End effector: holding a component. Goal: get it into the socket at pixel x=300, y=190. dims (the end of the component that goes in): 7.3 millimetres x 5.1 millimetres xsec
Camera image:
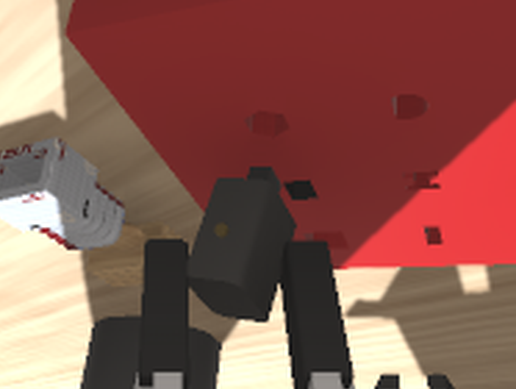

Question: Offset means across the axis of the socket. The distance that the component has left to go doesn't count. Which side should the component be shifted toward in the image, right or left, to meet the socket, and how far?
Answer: Right, 8.0 mm
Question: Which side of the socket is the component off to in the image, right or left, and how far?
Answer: Left, 8.0 mm
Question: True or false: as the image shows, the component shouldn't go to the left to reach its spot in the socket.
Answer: True
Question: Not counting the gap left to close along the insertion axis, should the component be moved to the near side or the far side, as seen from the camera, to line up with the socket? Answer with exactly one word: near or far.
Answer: far
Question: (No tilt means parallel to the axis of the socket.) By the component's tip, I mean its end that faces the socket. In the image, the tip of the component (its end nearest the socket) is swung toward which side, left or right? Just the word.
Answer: right
